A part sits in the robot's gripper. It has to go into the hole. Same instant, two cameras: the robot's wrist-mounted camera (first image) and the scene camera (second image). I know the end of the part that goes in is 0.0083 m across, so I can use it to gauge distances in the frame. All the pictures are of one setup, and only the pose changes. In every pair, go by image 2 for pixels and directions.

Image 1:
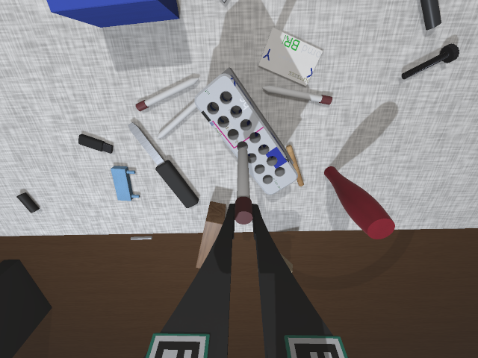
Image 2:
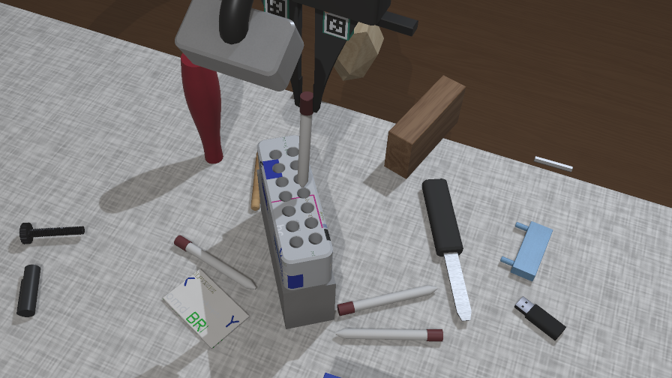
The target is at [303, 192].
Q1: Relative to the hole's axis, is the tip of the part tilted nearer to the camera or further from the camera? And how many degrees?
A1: Nearer, 6°

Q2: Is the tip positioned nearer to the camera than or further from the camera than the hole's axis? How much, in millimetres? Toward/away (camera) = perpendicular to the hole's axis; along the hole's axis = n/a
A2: Nearer, 1.3 mm

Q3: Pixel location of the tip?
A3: [302, 187]

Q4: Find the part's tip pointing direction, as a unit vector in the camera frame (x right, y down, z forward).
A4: [-0.07, 0.69, 0.72]

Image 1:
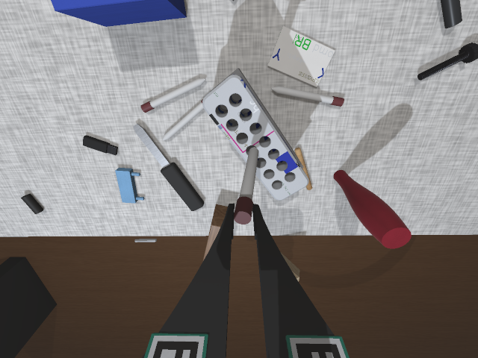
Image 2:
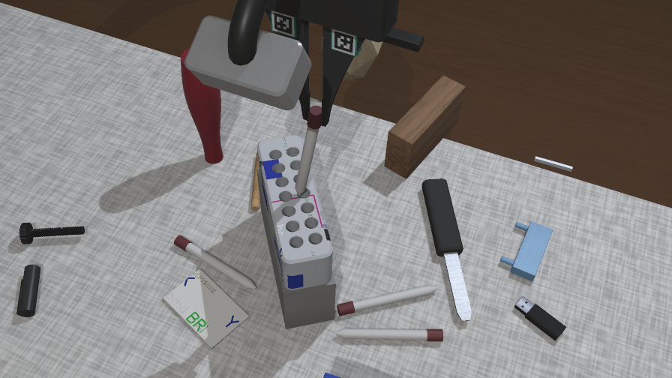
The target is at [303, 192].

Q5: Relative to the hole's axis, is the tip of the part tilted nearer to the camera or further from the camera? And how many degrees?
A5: Nearer, 3°

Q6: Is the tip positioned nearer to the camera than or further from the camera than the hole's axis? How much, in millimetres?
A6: Nearer, 1.6 mm

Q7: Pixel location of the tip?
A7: [298, 194]

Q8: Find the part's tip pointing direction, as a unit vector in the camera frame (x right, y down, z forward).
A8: [-0.17, 0.65, 0.74]

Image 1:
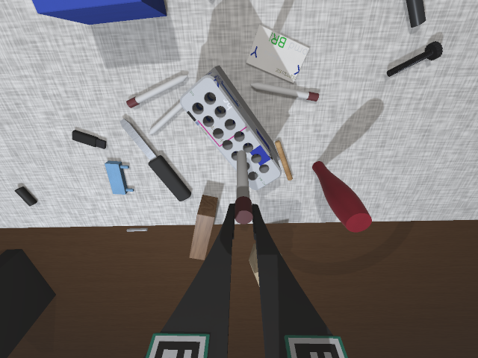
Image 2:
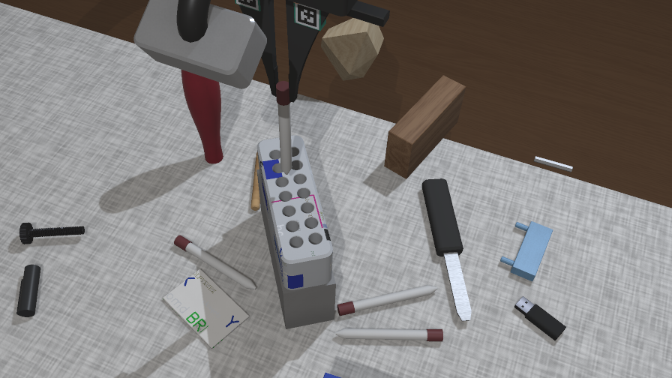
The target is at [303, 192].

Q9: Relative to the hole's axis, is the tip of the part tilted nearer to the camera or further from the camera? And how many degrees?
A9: Nearer, 2°

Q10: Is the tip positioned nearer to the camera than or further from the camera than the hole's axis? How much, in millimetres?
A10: Further, 5.2 mm

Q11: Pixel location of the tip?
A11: [286, 173]

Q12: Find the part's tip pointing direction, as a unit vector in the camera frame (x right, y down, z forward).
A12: [-0.03, 0.64, 0.77]

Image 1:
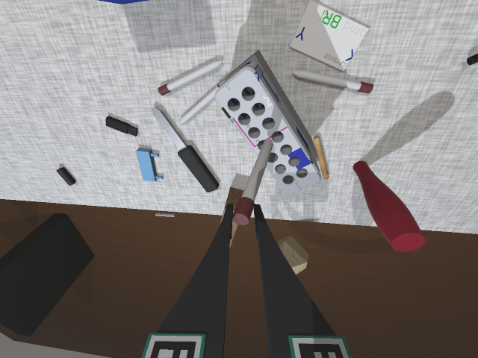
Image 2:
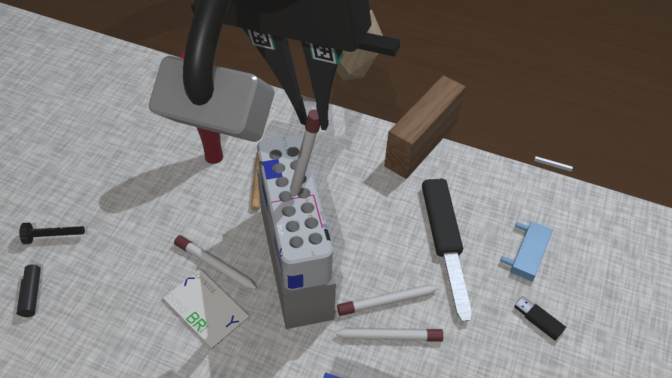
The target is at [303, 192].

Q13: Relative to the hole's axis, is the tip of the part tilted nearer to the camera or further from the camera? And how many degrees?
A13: Nearer, 2°

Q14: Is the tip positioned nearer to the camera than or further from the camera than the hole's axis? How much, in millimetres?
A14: Nearer, 3.9 mm

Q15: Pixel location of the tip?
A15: [293, 195]

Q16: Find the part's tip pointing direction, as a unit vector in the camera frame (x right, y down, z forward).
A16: [-0.21, 0.62, 0.75]

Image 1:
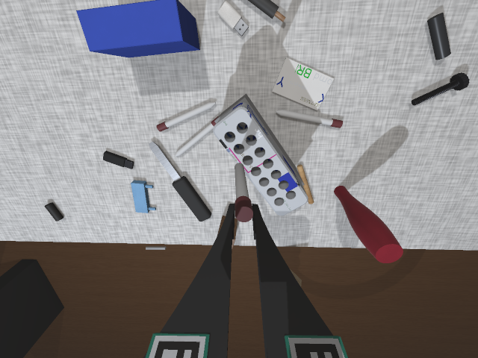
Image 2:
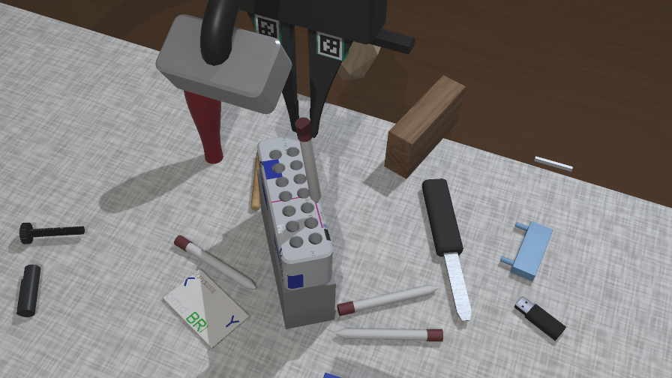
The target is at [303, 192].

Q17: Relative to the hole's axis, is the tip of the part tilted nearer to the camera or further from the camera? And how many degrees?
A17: Further, 1°

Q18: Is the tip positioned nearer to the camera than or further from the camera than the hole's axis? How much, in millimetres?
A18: Nearer, 17.8 mm

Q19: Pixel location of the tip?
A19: [316, 202]

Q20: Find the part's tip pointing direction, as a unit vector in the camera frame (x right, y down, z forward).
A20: [0.08, 0.59, 0.80]
